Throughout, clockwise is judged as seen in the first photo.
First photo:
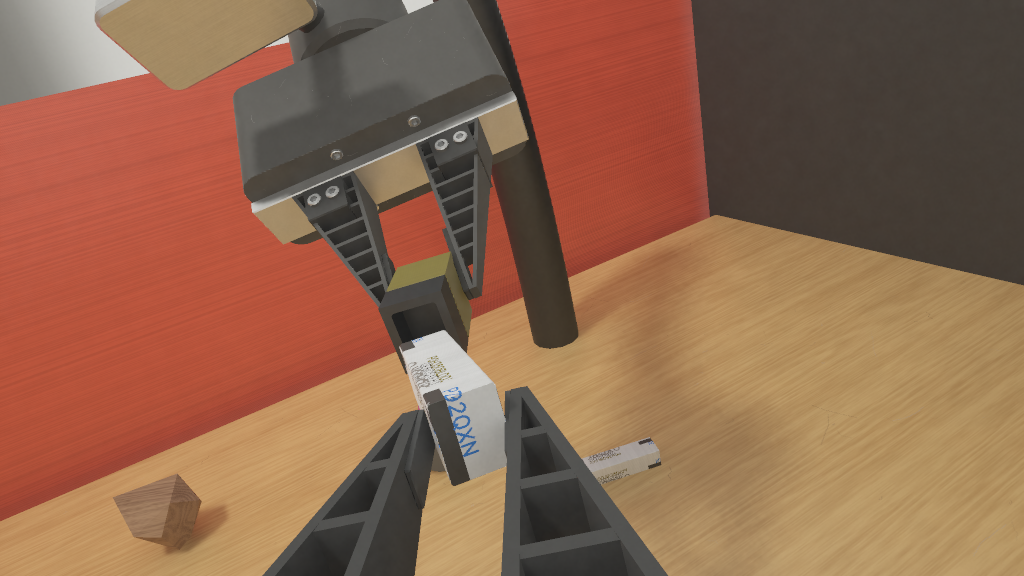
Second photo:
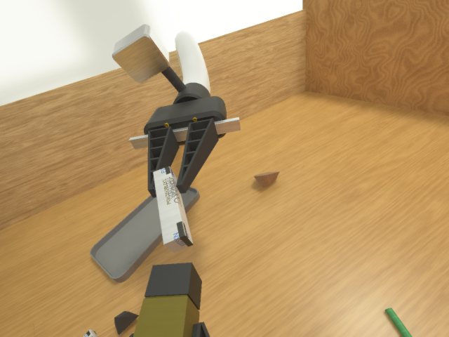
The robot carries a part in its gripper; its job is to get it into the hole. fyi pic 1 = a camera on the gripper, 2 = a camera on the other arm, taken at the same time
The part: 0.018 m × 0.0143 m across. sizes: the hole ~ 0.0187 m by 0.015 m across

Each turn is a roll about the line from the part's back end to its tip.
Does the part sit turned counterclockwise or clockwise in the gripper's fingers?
Counterclockwise
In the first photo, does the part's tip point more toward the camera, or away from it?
Away
